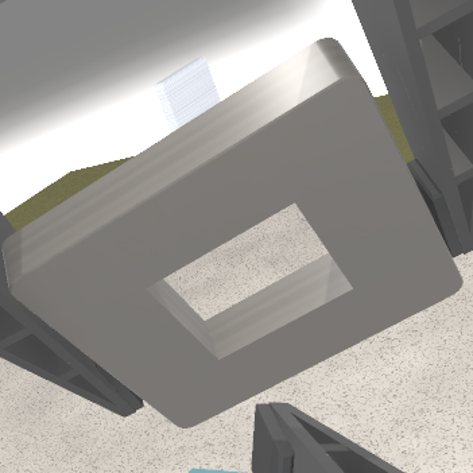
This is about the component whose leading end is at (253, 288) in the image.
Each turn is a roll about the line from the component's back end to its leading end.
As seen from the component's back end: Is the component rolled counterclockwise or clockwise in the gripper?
Clockwise
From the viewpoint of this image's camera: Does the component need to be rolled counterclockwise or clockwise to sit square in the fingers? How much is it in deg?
4.4° clockwise
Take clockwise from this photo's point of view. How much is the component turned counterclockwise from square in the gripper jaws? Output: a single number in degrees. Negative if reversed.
4.4
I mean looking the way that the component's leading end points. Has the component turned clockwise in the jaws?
Yes
